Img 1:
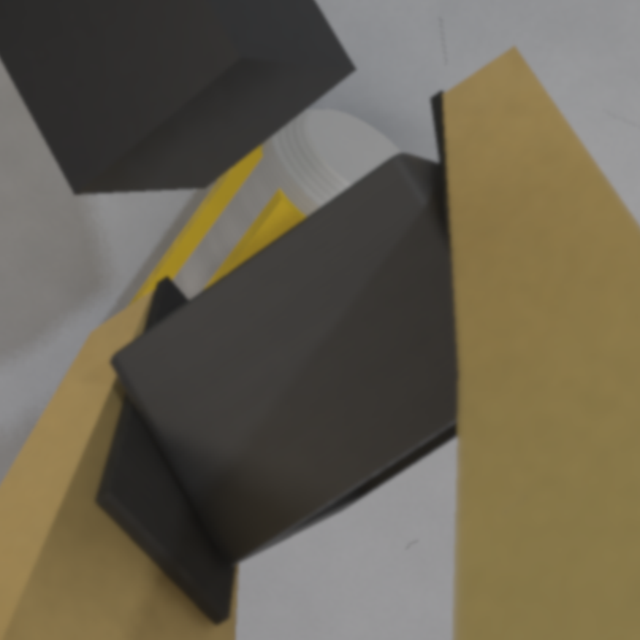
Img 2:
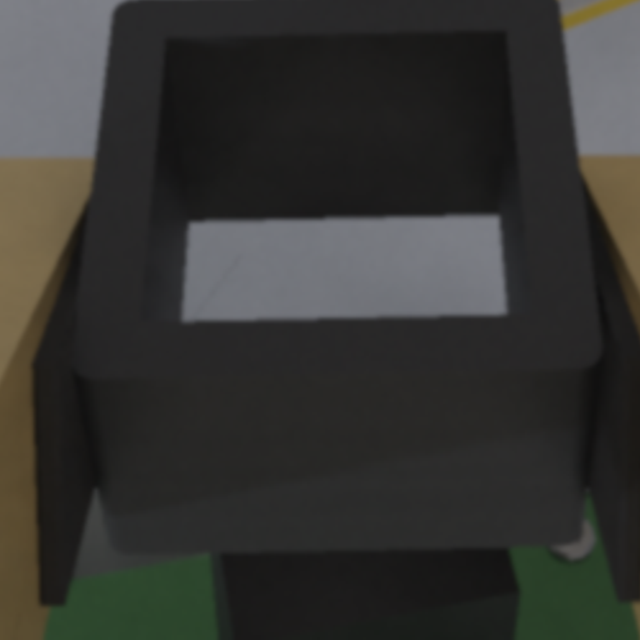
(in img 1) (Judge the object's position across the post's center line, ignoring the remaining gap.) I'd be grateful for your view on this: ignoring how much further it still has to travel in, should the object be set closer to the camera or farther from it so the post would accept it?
closer

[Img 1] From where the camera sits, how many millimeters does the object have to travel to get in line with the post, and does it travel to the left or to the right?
1.0 mm, to the left

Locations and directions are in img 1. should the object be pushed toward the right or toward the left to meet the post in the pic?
toward the left

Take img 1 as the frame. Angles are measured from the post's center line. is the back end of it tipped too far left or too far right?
right
